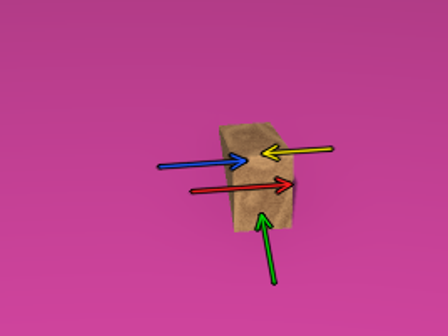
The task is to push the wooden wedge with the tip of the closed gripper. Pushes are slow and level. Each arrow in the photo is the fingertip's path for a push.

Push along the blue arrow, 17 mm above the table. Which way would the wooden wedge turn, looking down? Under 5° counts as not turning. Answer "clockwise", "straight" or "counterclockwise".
straight
